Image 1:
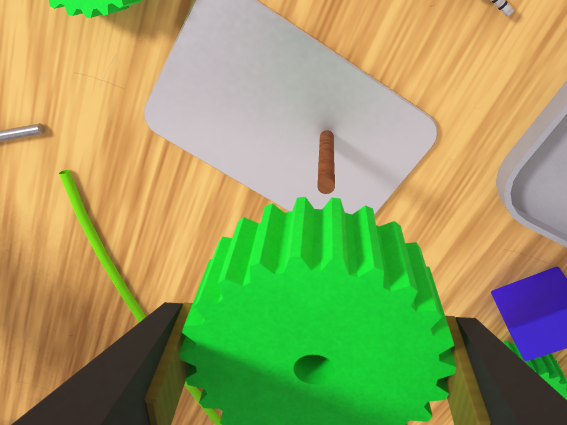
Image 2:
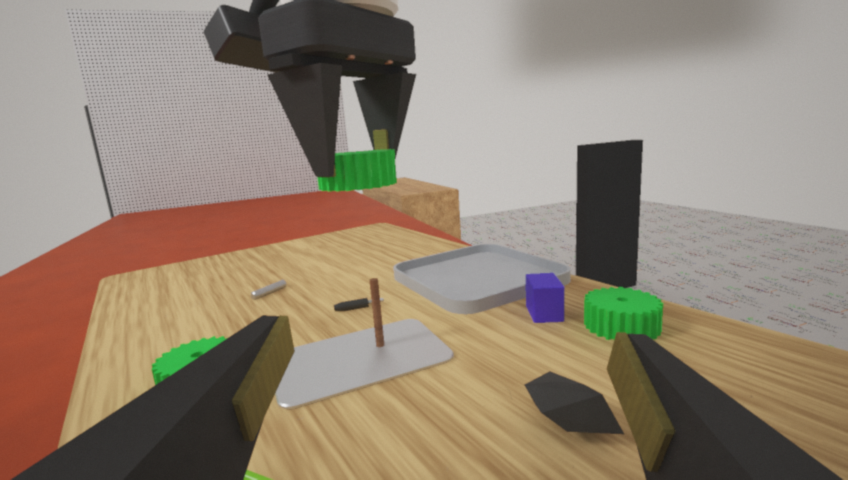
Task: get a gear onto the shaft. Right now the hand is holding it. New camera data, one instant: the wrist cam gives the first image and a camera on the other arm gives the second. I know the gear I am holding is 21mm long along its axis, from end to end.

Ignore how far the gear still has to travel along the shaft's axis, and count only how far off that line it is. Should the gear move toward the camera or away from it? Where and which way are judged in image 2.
toward
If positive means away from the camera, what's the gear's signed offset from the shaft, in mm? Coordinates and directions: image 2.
+0.8 mm
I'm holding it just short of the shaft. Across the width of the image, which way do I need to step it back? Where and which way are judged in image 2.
To the right.
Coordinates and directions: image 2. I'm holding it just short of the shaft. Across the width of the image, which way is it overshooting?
To the left.
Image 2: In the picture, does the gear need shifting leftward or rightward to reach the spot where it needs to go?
It needs shifting rightward.
